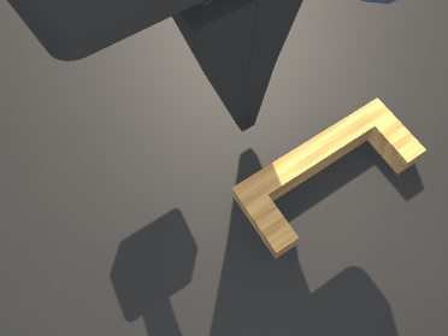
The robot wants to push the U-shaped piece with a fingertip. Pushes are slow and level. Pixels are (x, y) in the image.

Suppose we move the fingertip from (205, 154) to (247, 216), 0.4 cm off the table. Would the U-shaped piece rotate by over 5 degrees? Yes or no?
Yes
